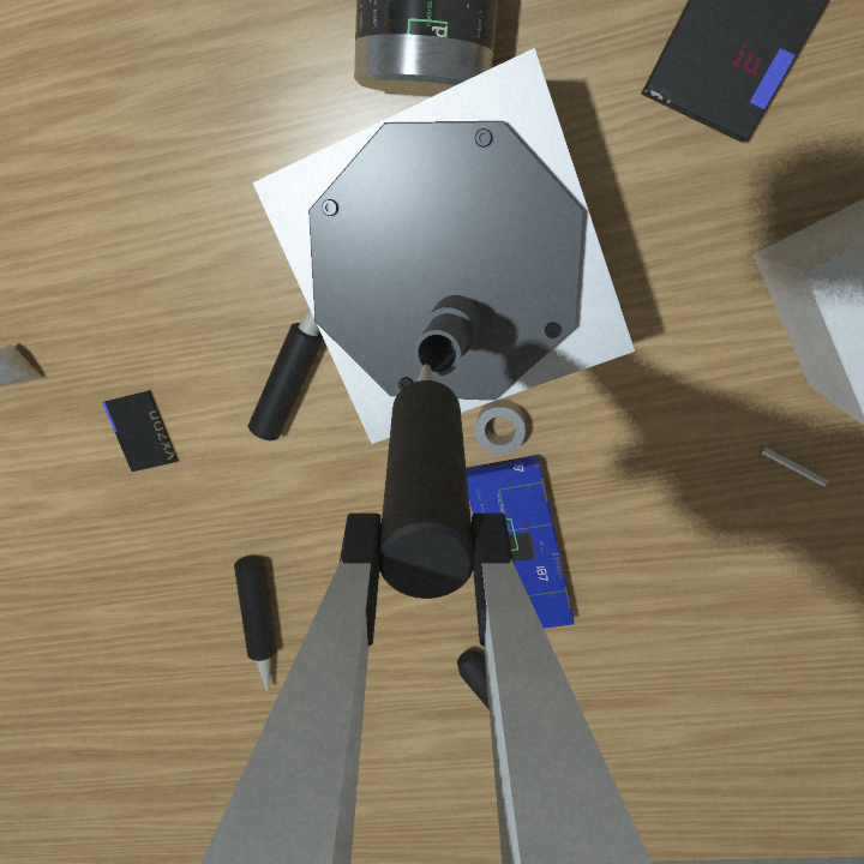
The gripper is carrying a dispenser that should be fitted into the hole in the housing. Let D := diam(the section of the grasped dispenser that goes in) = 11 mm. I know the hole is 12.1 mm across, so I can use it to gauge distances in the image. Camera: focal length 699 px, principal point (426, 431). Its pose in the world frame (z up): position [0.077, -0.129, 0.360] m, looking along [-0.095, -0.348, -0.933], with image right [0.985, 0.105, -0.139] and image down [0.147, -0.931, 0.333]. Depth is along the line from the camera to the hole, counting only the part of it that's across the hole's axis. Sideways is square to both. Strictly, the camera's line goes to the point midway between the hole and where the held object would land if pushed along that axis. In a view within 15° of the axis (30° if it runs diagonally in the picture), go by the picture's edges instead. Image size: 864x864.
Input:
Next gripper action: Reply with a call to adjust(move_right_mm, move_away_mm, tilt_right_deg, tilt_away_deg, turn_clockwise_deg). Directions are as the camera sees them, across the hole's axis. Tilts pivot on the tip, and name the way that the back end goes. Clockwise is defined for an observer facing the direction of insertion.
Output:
adjust(0.8, -3.8, -11, -4, 0)
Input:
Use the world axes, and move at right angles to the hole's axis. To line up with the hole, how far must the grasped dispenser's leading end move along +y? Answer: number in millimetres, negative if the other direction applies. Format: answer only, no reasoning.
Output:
3.2
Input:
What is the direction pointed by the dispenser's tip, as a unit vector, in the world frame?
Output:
[-0.15, 0.14, -0.98]
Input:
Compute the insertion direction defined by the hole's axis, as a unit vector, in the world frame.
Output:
[0.00, 0.00, -1.00]
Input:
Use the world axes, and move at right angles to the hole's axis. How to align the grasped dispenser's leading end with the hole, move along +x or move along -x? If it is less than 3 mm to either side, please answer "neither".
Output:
neither
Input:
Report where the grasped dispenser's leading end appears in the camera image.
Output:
(426, 367)
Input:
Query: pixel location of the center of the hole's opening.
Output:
(437, 353)
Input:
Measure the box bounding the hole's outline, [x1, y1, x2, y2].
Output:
[418, 334, 456, 372]
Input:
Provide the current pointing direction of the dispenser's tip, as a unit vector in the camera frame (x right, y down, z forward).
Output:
[0.00, -0.48, 0.88]
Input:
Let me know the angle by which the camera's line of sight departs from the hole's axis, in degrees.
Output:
15.0
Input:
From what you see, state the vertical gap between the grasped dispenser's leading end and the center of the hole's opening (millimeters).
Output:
6.4
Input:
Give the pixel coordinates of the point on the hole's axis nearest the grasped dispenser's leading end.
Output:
(434, 358)
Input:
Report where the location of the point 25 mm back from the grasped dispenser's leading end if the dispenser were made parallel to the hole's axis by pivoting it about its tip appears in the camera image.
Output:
(413, 390)
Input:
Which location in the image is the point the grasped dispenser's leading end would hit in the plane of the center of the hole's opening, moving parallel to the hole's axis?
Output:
(429, 362)
